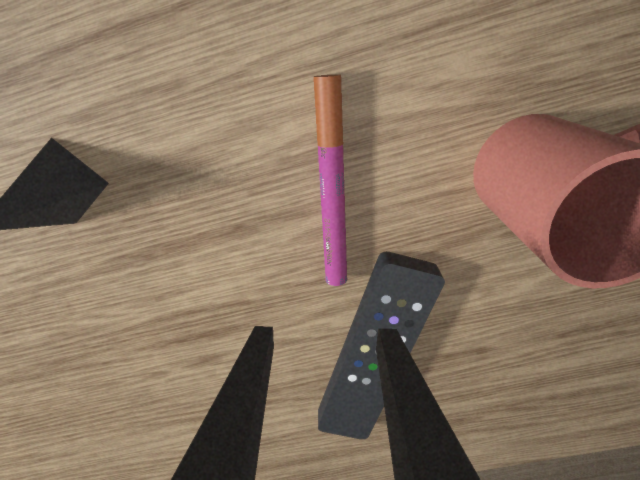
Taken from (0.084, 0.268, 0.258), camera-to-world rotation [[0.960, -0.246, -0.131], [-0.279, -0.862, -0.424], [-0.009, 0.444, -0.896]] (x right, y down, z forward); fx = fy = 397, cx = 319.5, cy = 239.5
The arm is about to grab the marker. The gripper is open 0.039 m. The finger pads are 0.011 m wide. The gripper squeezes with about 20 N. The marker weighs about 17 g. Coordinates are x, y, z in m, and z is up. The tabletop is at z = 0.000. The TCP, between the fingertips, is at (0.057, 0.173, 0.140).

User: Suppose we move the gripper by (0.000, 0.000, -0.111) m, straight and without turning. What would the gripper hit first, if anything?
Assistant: Nothing
